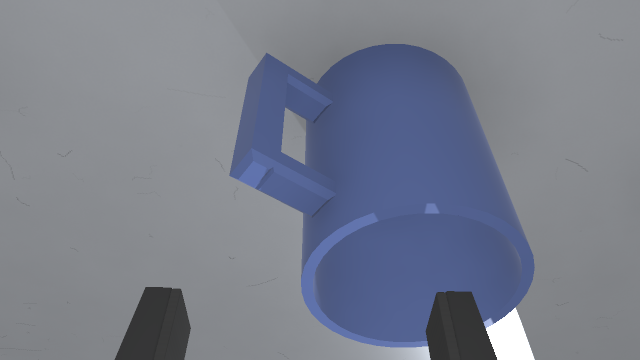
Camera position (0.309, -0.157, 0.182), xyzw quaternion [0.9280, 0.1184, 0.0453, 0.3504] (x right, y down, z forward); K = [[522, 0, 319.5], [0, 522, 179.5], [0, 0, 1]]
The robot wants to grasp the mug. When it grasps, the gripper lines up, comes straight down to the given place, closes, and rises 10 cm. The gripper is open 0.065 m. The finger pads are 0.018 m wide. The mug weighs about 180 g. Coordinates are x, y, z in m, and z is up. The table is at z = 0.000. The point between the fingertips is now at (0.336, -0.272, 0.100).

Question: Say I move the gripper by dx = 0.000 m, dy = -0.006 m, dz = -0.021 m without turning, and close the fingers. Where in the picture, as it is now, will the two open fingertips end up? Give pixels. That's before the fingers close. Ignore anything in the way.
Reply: (197, 261) and (411, 264)

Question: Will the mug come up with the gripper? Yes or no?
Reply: Yes
